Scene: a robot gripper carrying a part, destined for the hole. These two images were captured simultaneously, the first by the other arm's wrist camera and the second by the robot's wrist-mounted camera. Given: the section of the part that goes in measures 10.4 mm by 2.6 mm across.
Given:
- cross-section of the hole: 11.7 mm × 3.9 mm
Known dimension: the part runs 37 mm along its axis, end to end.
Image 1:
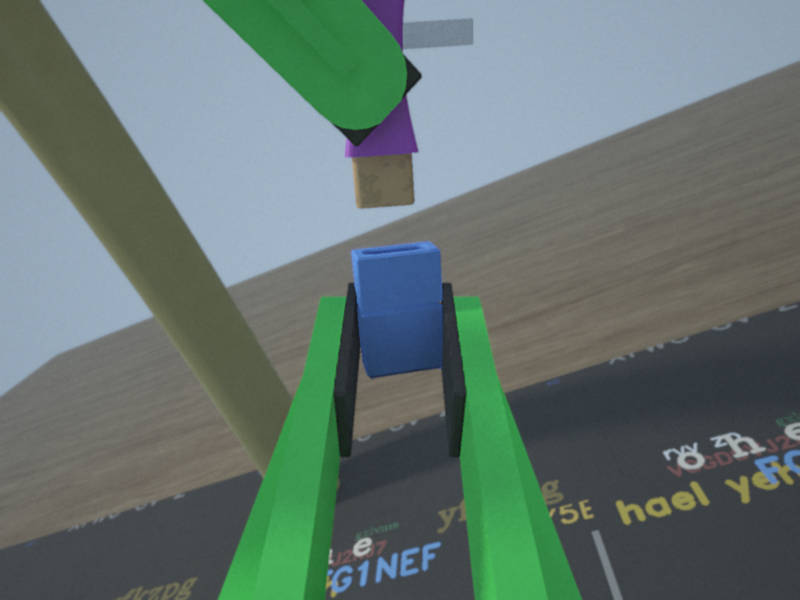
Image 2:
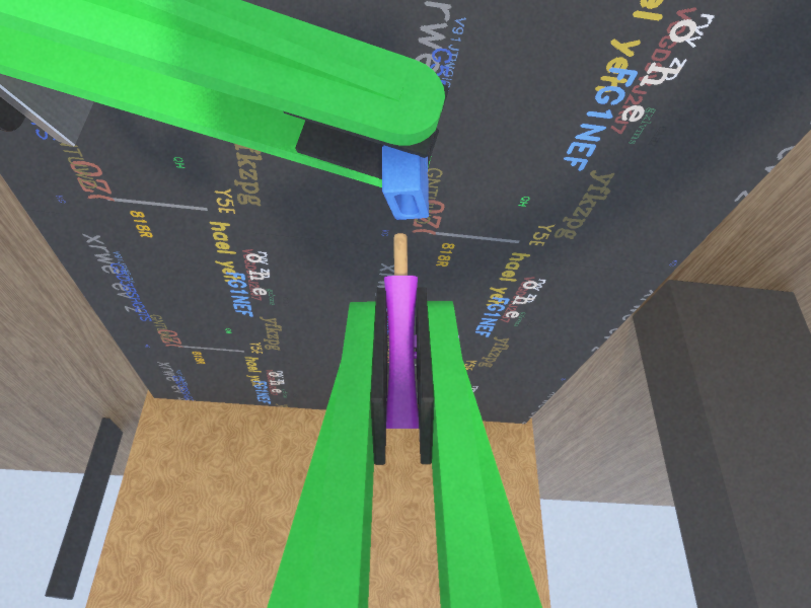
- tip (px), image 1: (385, 206)
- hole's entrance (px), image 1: (395, 249)
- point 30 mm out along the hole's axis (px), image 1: (382, 73)
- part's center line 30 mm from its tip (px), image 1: (371, 17)
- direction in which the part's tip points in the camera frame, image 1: [0.07, 0.95, 0.31]
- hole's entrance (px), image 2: (406, 206)
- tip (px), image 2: (400, 241)
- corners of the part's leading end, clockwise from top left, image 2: (394, 233), (406, 233), (406, 249), (394, 249)
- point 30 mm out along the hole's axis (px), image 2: (408, 349)
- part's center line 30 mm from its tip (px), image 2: (401, 391)
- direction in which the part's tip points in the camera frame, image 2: [-0.01, -0.98, 0.22]
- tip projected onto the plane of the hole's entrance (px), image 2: (400, 203)
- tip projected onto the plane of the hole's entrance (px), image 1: (389, 251)
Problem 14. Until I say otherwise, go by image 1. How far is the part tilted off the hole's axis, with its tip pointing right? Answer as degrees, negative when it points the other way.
0
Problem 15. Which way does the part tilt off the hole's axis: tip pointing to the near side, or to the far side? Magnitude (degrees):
0 degrees
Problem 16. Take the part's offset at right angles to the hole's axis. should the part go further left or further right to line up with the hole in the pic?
further right
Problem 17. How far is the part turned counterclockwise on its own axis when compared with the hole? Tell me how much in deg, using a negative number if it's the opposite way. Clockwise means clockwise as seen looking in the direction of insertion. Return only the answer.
-9
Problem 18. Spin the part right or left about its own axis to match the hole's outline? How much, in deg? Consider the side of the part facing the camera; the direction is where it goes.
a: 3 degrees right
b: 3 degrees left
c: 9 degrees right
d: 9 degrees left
c
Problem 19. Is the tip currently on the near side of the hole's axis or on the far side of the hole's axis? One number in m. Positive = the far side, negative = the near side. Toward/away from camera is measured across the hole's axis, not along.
-0.0014
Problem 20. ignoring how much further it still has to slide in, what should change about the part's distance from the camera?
make it farther
